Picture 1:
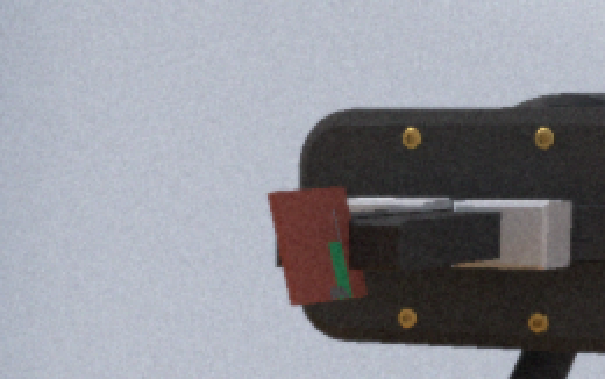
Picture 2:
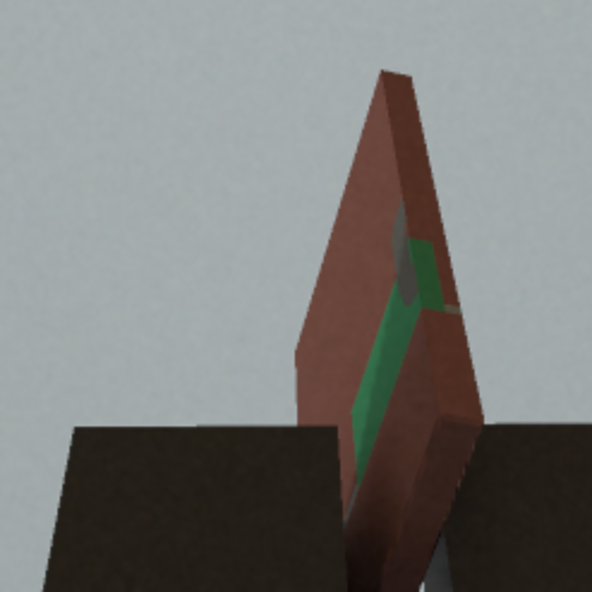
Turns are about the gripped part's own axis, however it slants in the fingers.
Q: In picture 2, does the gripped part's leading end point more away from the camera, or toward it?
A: Away
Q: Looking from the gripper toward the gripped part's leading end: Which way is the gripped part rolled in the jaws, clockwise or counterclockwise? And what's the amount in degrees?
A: Clockwise, 14.4°
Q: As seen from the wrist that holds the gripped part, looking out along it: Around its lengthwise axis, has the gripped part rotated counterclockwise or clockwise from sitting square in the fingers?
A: Clockwise
